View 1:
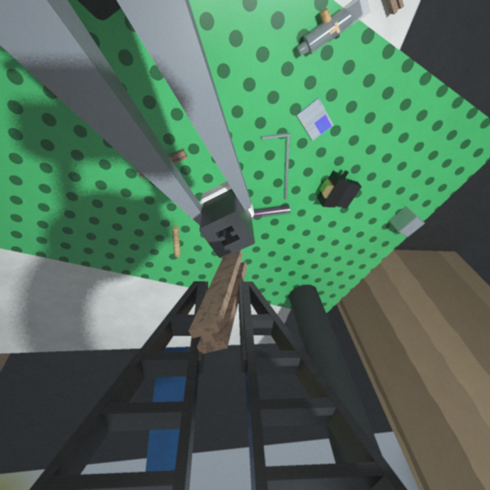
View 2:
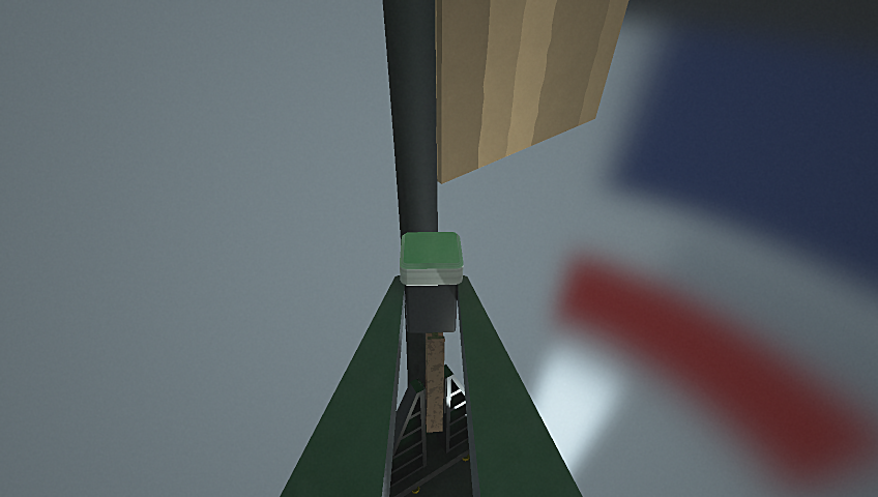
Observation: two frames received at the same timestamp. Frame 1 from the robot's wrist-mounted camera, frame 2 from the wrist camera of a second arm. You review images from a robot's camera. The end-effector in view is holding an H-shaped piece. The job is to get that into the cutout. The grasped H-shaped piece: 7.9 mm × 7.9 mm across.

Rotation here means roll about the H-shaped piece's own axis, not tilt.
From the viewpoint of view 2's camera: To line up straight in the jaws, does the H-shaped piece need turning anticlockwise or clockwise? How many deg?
anticlockwise, 23 deg
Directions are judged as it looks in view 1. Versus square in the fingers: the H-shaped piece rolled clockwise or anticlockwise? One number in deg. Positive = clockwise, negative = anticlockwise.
-23
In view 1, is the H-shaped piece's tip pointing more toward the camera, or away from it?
away
